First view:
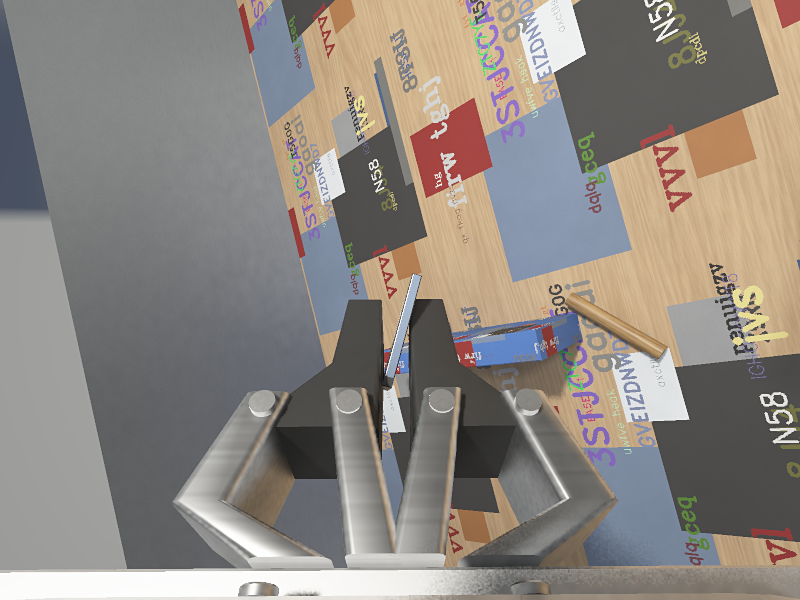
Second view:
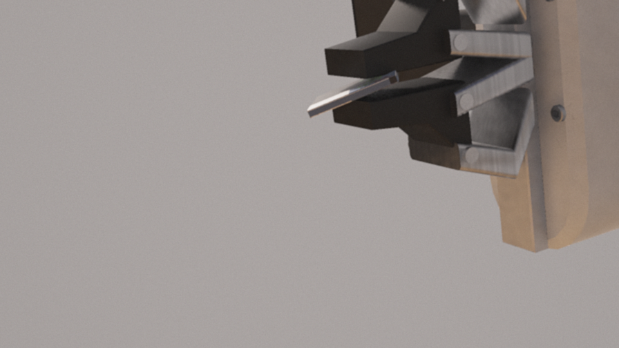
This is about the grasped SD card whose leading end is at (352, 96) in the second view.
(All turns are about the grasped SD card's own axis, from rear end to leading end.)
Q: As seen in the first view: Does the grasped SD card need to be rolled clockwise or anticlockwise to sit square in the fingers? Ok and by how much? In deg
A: Anticlockwise, 15°

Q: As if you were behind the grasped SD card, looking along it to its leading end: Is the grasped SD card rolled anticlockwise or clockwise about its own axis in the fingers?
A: Clockwise

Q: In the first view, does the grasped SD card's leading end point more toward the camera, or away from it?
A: Away
